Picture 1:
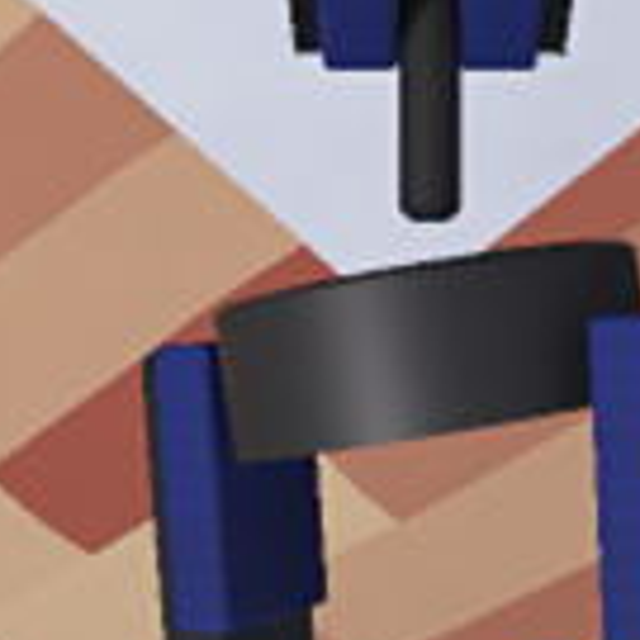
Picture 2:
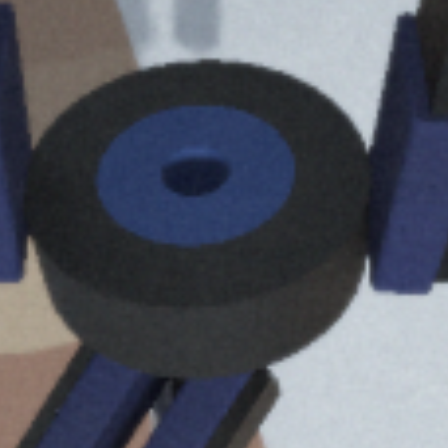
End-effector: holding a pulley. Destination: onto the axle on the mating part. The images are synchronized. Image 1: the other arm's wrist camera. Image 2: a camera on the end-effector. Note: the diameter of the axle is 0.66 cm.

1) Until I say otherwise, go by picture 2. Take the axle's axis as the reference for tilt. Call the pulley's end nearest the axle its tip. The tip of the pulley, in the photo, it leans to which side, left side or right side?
right
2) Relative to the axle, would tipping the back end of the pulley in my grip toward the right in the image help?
Yes
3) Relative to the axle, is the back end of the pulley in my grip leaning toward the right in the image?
No
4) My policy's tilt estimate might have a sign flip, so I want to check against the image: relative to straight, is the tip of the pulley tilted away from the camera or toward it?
The tip is tilted toward the camera.
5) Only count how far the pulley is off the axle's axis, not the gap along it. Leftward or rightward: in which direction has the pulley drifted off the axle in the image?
Rightward
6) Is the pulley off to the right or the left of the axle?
It's off to the right.
